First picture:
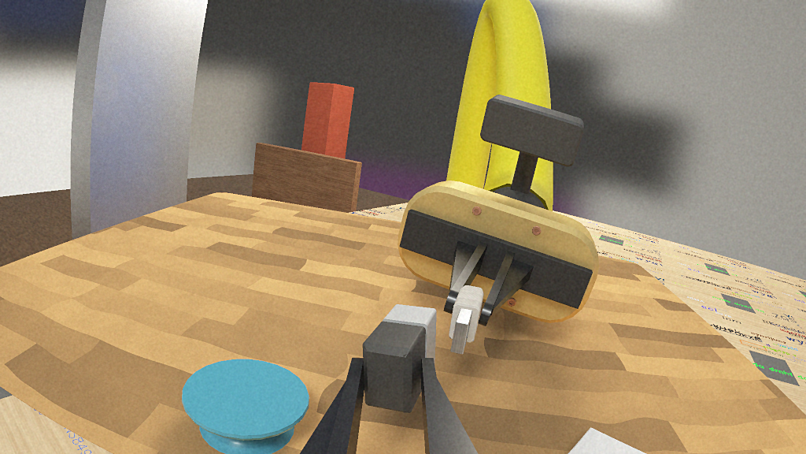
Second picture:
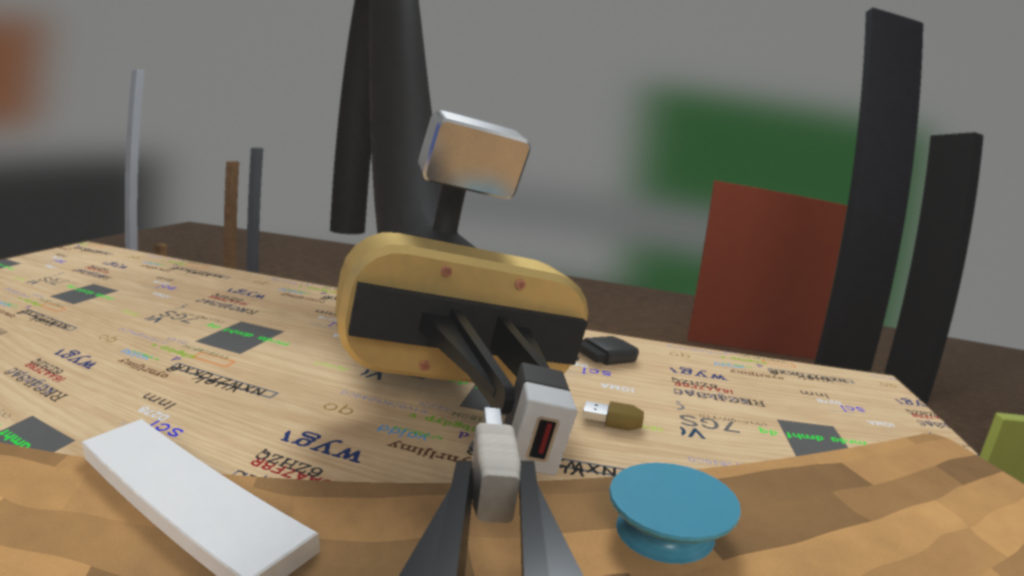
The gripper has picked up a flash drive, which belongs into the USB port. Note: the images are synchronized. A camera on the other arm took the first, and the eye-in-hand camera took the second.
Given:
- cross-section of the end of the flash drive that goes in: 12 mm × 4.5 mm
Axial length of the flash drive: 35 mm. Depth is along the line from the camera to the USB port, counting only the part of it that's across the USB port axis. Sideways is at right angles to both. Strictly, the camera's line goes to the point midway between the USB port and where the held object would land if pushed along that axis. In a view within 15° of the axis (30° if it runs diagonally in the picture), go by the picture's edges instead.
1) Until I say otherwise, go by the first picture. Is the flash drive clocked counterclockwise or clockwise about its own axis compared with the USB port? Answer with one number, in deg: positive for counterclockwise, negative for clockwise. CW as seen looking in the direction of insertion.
7

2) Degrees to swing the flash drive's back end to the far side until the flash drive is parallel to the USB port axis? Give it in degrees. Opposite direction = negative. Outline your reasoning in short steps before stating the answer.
Tip at (459, 338)
30 mm back along its center line: (469, 305)
If it were straight, that would be at (472, 305)
The difference has a component of 1.2 px to the far side
At about 2.3 px/mm, that's 1.2 / 2.3 = 0.5 mm
Its back end leans asin(0.5 / 30) = 1° that way, so its tip points to the near side
Answer: -1

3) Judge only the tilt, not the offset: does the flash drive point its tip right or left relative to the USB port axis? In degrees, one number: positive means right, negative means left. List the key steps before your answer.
Tip at (459, 338)
30 mm back along its center line: (469, 305)
If it were straight, that would be at (472, 305)
The difference has a component of 3.0 px left
At about 2.49 px/mm, that's 3.0 / 2.49 = 1.2 mm
Its back end leans asin(1.2 / 30) = 2° that way, so its tip points right
Answer: 2

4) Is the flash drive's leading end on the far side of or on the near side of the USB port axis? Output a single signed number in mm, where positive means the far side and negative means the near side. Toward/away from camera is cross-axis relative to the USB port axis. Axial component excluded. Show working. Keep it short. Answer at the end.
The first picture: tip at (459, 338), USB port at (415, 335)
The second picture: tip at (489, 427), USB port at (542, 439)
Let g be the gap along the axis, d the offset away from the first picture's camera, and s the offset to the right in the first picture
s ≈ 13.8 mm
In the first picture it looks 6.8 mm out along the axis: 0.51 g - 0.86 d + 0.08 s = 6.8
In the second picture it looks -6.2 mm out along the axis: 0.48 g + 0.88 d - 0.04 s = -6.2
Solving: g = 0.2 mm, d = -6.5 mm
Answer: -6.5

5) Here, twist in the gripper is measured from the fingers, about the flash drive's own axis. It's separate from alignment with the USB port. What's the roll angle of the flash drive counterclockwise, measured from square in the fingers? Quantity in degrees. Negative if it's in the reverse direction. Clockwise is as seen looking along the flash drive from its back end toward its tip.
-8

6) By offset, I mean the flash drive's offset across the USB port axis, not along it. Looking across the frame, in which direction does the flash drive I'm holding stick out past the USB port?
To the right.

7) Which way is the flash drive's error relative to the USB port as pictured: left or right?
Right

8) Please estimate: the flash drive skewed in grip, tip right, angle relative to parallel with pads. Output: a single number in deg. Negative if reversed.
5

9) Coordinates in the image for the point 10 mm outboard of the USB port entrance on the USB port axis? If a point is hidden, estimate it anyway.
(422, 323)

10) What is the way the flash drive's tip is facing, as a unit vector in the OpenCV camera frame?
[-0.25, 0.21, -0.94]

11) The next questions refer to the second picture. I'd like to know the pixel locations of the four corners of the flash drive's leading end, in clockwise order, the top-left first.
(484, 406), (500, 408), (495, 446), (479, 445)

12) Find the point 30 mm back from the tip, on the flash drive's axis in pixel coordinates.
(496, 486)

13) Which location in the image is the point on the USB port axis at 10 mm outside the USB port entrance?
(546, 457)

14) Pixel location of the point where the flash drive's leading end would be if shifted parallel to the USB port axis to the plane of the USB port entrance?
(489, 426)

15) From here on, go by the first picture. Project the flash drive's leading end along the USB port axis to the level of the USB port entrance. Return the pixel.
(459, 338)

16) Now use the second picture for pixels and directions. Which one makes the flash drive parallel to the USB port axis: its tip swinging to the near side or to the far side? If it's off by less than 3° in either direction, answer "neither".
neither

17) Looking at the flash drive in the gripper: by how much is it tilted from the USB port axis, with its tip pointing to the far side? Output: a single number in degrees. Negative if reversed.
-1

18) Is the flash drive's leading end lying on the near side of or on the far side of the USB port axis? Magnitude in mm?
Near side, 5.9 mm

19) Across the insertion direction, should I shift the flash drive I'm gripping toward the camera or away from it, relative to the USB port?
I should shift it away from the camera.

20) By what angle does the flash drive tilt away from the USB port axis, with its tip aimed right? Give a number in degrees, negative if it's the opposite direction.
-2

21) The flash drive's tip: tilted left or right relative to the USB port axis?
Left
